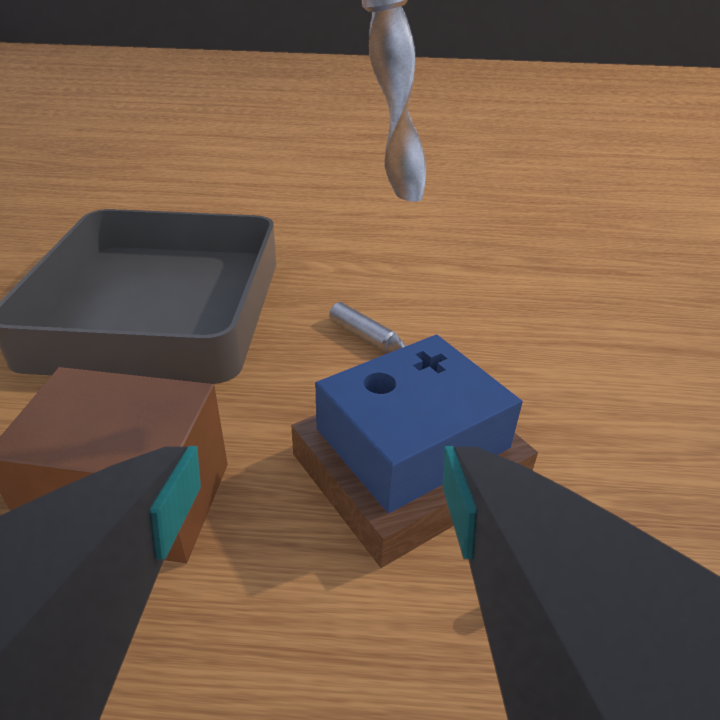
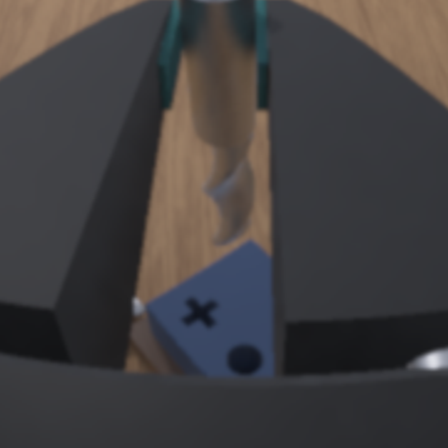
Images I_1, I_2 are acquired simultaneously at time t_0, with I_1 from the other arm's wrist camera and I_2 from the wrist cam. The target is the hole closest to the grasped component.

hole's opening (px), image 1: (379, 383)
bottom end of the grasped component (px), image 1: (408, 196)
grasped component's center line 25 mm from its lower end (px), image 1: (398, 111)
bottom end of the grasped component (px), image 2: (231, 231)
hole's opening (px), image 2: (244, 359)
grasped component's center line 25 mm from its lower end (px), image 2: (228, 187)
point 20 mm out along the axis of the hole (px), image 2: (244, 335)
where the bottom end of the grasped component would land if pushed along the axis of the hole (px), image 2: (234, 346)
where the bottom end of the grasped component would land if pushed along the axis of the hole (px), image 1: (394, 378)
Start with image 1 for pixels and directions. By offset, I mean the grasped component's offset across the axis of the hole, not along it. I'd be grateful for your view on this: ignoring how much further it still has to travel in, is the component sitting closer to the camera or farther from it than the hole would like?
farther
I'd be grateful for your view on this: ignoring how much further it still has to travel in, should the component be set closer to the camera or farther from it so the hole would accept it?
closer
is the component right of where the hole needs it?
yes
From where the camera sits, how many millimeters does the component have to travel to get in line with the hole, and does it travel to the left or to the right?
5 mm, to the left
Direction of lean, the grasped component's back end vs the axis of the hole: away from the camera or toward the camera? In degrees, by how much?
1° away
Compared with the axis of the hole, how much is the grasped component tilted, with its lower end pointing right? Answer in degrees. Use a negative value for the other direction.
+11
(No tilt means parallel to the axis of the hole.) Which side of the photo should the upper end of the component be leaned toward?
The right.
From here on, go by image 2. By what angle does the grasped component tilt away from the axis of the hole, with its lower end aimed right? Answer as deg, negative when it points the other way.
+1
